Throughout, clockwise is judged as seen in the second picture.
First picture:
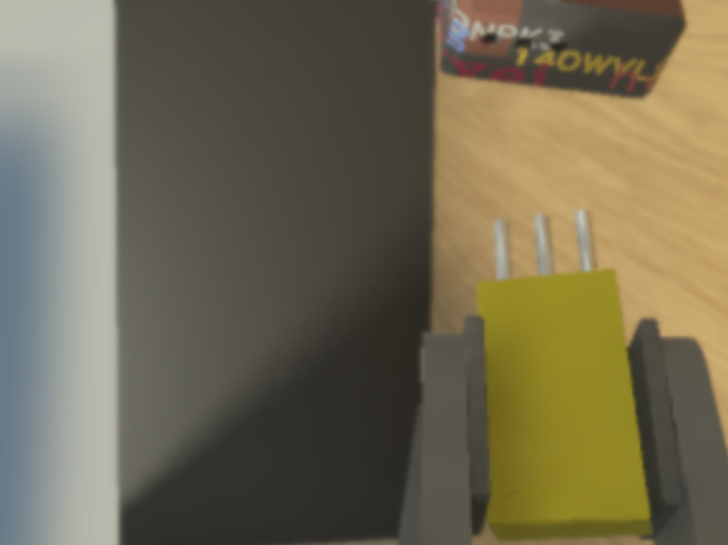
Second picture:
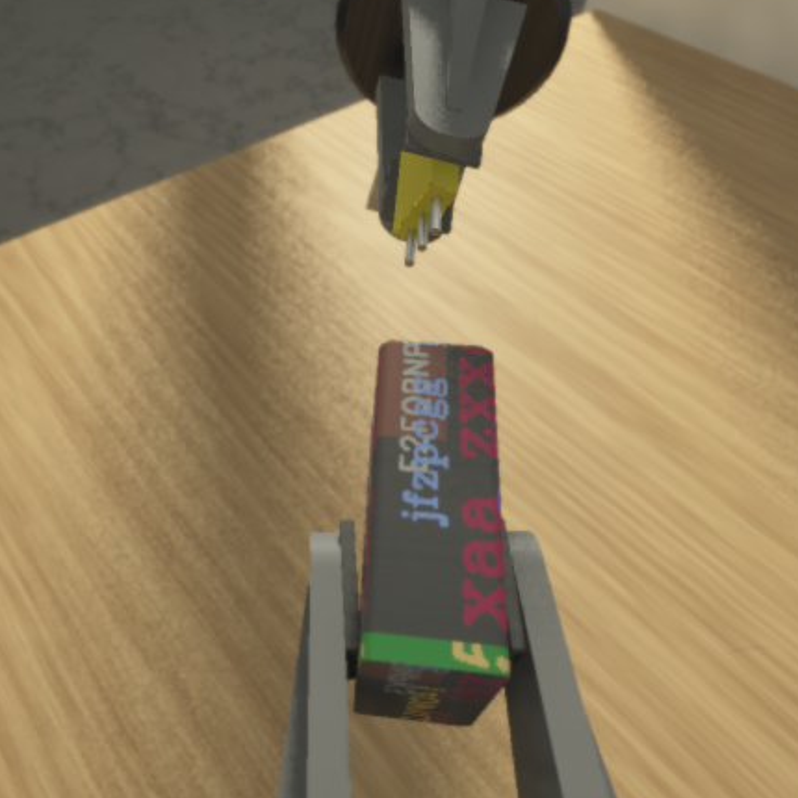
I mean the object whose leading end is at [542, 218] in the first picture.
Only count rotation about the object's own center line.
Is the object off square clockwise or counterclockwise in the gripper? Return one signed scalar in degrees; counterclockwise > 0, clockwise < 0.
-13
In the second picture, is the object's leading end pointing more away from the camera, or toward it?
Toward
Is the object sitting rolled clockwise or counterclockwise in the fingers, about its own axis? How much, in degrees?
Clockwise, 13°
